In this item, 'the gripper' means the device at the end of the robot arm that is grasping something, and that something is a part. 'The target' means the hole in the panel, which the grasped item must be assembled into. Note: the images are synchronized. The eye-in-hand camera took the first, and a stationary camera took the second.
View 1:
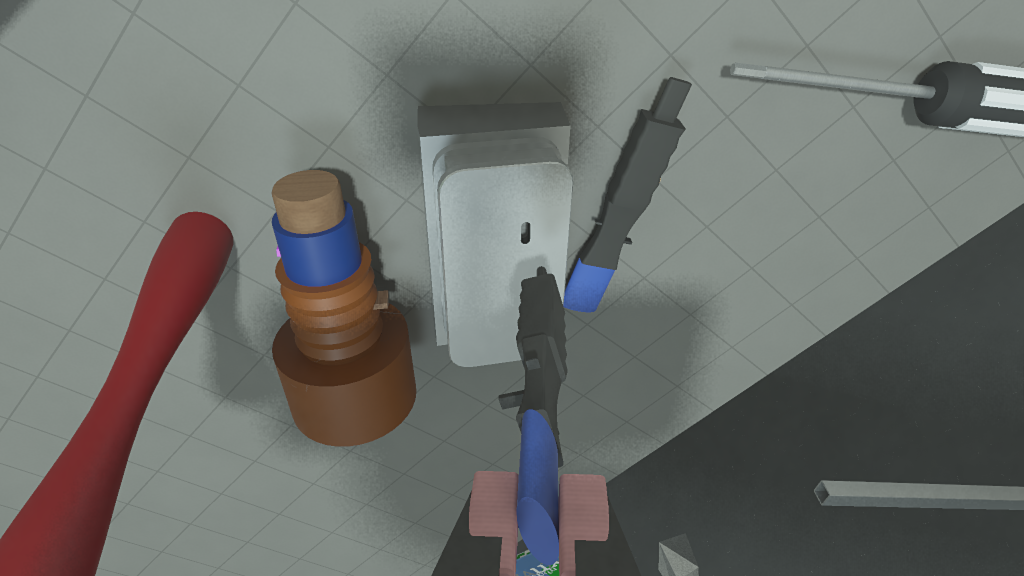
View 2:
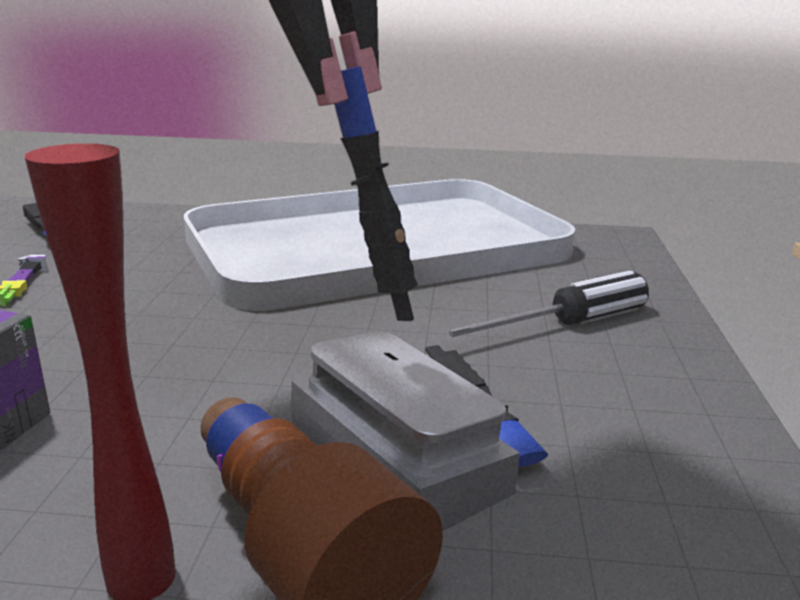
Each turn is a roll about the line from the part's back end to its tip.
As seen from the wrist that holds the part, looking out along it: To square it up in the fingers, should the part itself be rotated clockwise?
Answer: yes
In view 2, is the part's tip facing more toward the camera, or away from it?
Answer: away
